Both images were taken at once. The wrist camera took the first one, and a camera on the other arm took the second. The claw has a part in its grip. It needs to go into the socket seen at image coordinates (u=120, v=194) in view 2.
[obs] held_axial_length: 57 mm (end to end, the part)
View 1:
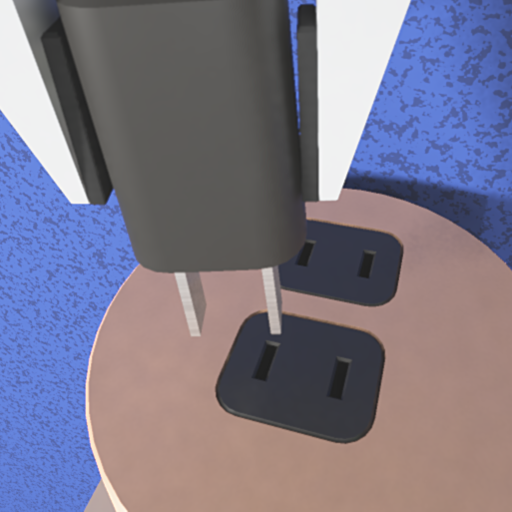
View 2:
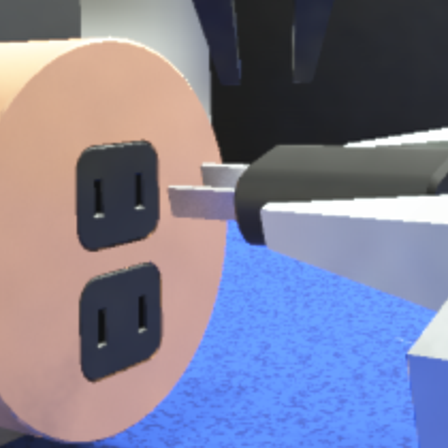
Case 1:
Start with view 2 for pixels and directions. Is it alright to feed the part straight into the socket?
Not yet. Tilt the part's rear end 3° nearer to the camera, pivoting on its tip. Twist it 15° clockwise, as seen from its rear end. Move the part 2 mm toward the bottom of the picture and 10 mm nearer to the camera. Then push it straight in.
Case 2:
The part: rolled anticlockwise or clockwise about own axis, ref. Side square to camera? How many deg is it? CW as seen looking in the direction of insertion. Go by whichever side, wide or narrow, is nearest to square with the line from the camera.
23° anticlockwise
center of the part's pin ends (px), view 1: (238, 320)
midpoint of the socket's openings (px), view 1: (302, 368)
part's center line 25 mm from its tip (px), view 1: (215, 200)
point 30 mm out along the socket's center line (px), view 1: (297, 236)
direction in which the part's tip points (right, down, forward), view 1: [0.07, 0.85, 0.53]
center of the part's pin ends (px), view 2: (187, 189)
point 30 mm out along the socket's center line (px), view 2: (242, 201)
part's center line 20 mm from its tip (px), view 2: (271, 193)
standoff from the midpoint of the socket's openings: 9 mm
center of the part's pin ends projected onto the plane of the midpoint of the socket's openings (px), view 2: (151, 187)
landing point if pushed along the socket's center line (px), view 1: (242, 355)
